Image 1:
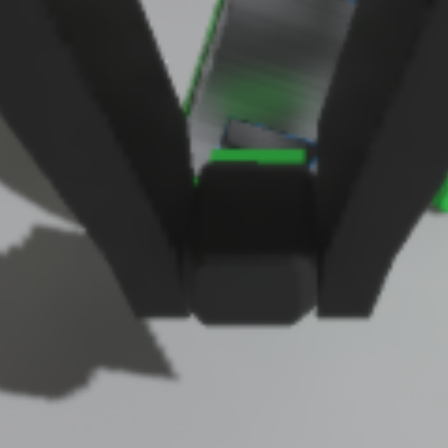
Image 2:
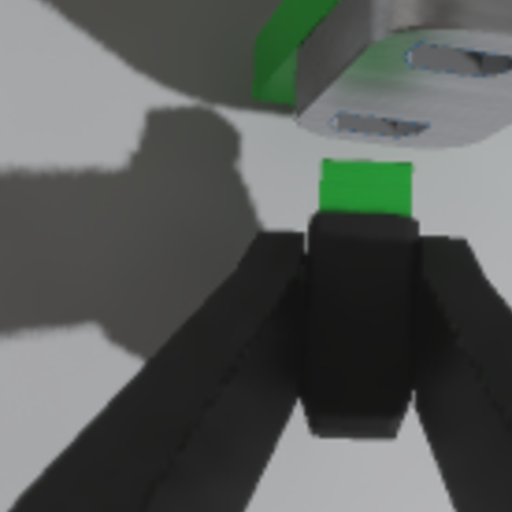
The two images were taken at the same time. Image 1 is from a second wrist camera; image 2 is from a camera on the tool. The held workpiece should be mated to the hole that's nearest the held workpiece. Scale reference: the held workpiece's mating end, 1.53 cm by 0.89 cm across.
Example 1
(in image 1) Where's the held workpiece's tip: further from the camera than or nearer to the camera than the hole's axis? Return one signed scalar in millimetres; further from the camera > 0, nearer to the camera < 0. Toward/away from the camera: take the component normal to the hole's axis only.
-0.3
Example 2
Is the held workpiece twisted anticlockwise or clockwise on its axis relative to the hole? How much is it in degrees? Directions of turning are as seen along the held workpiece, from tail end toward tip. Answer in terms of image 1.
Anticlockwise, 18°
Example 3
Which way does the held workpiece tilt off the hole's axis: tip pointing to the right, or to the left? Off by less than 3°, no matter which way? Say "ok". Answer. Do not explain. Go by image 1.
ok
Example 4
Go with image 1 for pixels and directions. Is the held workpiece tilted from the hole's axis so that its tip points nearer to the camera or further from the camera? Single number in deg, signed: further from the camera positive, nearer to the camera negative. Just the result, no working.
7
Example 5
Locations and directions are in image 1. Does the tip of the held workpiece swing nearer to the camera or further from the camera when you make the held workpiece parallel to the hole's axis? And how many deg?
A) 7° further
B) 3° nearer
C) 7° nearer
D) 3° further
C
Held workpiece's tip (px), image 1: (258, 174)
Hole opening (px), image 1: (266, 155)
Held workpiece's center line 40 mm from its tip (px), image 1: (249, 276)
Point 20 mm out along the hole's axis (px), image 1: (265, 212)
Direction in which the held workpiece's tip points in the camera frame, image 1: [0.00, -0.39, 0.92]
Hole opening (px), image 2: (376, 126)
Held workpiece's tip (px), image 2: (366, 170)
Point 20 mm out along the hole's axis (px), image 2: (371, 240)
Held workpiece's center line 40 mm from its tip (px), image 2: (354, 399)
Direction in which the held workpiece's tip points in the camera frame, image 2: [0.05, -0.97, 0.23]
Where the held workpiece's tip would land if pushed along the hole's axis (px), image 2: (368, 125)
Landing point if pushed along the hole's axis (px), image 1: (258, 153)
